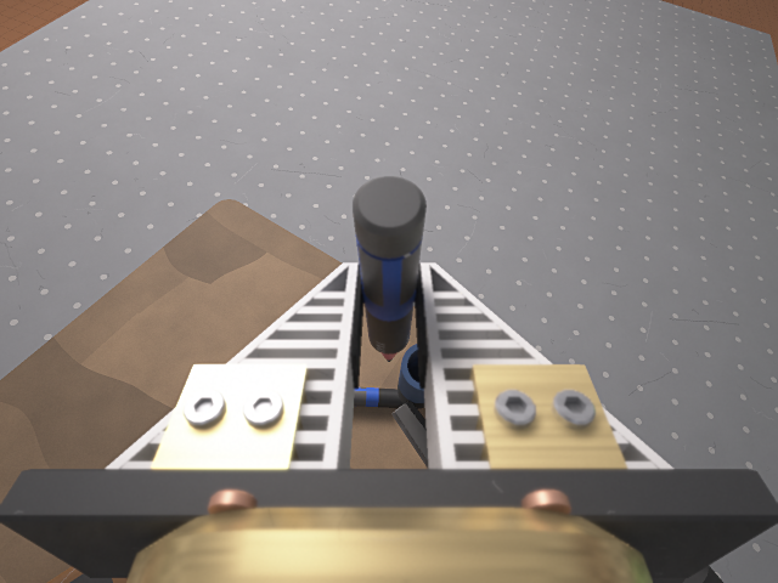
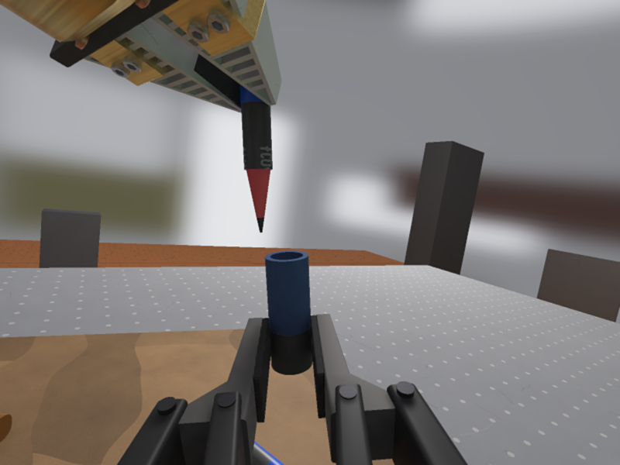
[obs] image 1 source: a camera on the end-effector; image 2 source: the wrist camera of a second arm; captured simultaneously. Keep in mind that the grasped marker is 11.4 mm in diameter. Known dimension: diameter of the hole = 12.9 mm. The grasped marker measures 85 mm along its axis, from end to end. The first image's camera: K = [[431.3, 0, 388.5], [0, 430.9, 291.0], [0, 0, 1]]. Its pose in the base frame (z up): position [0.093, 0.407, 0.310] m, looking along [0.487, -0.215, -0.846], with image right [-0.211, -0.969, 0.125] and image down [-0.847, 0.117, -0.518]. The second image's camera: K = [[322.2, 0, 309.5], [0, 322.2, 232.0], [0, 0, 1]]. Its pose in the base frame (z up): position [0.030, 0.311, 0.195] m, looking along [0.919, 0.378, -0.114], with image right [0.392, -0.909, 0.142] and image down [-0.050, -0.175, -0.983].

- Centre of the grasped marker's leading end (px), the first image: (389, 360)
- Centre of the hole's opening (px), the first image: (425, 365)
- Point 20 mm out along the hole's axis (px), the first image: (431, 350)
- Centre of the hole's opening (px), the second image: (286, 255)
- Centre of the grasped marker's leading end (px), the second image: (261, 232)
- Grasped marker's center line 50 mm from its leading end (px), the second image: (255, 105)
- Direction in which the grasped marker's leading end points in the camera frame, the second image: [0.02, 0.99, 0.13]
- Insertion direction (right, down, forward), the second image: [0.04, 0.98, 0.17]
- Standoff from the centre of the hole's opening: 8.2 mm
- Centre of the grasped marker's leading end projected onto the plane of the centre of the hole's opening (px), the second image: (262, 252)
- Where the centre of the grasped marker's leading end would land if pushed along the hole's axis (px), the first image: (388, 366)
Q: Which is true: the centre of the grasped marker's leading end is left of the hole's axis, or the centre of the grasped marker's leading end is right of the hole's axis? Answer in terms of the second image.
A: Left
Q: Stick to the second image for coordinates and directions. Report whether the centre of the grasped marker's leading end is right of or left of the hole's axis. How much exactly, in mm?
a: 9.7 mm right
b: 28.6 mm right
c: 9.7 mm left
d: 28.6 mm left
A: c
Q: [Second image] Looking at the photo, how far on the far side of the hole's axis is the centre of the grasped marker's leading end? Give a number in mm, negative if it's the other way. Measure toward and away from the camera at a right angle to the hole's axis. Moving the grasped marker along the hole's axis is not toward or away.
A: 8.5
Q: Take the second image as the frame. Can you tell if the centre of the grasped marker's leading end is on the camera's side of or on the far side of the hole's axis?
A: Far side
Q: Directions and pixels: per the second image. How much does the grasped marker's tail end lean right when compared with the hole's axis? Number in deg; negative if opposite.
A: 1
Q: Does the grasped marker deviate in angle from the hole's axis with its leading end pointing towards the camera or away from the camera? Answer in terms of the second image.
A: Towards
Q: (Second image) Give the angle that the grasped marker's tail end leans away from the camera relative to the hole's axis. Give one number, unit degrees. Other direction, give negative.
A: 2
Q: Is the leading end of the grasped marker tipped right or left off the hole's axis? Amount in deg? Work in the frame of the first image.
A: Right, 1°
